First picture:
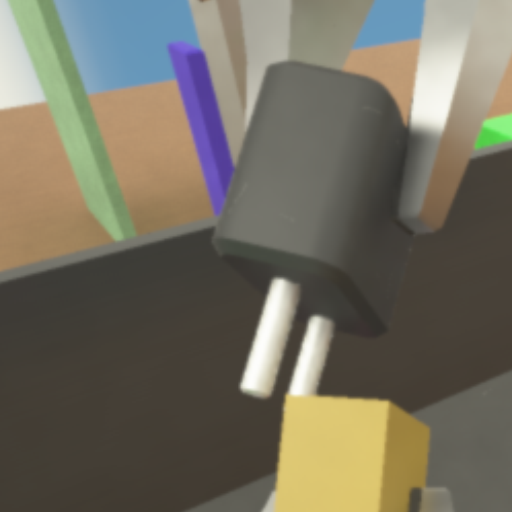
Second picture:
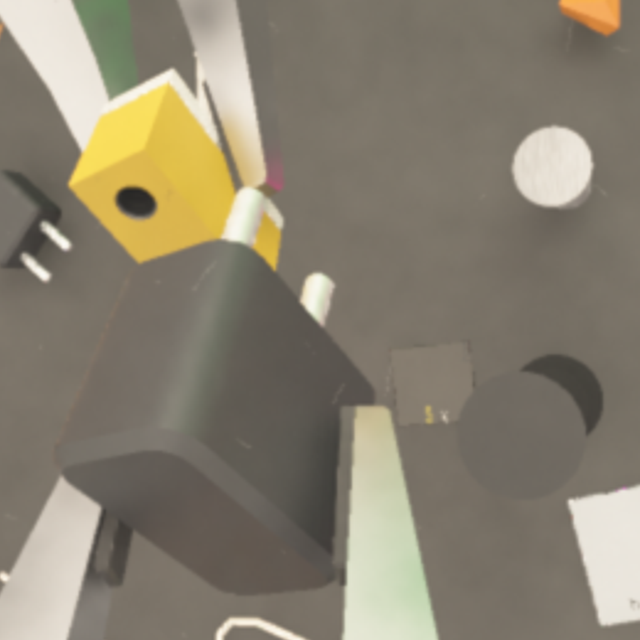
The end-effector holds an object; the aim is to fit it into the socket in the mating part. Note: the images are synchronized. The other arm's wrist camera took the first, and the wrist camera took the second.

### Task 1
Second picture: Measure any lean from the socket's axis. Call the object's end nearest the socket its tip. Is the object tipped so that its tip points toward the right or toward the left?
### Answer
Its tip points toward the right.
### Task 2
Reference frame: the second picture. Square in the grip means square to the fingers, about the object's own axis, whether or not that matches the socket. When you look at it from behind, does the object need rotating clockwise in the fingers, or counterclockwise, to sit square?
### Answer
clockwise
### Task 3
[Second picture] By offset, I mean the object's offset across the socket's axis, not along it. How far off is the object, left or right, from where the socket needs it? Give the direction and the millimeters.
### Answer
16 mm right
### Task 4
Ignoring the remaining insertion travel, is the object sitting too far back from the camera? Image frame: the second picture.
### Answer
No.
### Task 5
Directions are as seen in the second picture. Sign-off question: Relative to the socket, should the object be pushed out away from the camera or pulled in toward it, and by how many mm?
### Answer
Out away from the camera, 7 mm
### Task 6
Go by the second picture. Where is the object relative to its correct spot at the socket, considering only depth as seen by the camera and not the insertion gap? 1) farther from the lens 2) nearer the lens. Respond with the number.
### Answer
2
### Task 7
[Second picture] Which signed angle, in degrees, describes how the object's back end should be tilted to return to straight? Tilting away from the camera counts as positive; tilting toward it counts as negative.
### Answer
-9°
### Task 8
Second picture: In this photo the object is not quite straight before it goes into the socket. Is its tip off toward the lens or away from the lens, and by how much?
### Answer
Toward the lens, 9°
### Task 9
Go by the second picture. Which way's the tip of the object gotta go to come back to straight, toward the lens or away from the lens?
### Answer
Away
